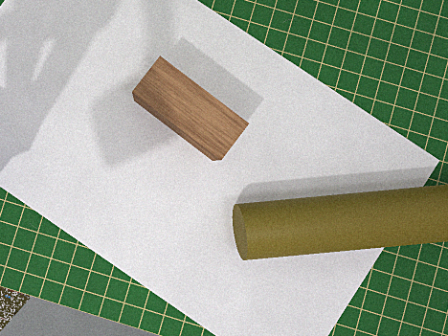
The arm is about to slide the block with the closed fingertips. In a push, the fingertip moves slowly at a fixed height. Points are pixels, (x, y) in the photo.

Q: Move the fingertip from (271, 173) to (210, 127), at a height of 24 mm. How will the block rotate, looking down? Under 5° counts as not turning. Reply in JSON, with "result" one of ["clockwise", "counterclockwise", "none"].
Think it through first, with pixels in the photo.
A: In the photo, it goes mostly left.
The center of mass is at (187, 111).
The push's line passes through the center of mass.
Pushing left, through the center of mass, slides it with almost no turn.
Answer: {"result": "none"}
